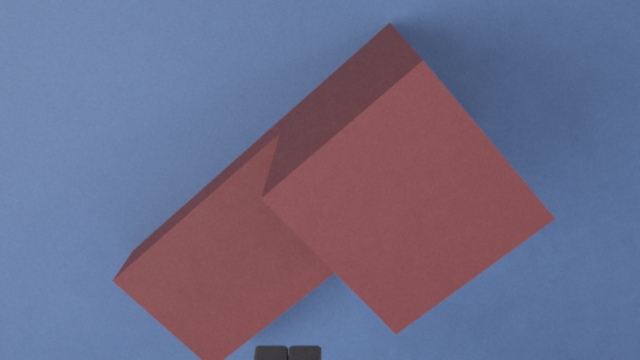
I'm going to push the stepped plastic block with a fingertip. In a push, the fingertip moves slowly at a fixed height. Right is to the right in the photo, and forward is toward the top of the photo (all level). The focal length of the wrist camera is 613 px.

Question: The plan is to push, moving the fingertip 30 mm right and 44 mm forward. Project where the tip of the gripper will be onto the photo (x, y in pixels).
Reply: (438, 173)

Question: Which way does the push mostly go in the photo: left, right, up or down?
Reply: up

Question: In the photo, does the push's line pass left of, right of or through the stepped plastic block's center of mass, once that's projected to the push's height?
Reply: Right of it

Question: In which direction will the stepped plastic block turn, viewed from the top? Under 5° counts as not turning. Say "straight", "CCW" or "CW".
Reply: CCW
